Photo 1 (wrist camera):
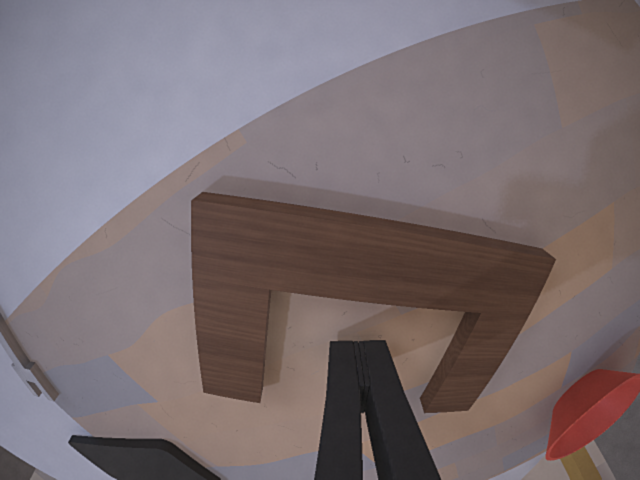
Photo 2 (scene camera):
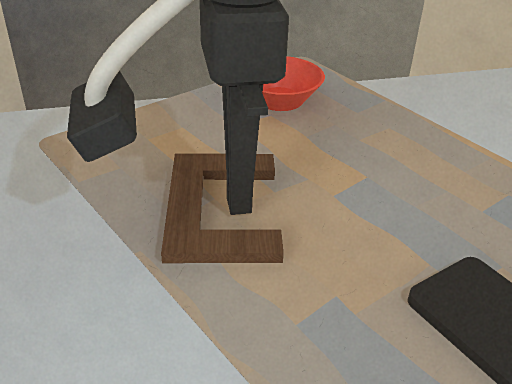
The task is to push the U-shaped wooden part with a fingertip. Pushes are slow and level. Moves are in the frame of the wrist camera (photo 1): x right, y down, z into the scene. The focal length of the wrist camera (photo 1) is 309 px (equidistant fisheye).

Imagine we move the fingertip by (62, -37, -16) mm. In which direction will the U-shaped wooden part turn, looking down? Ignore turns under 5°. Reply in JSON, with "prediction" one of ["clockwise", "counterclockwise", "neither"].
{"prediction": "counterclockwise"}
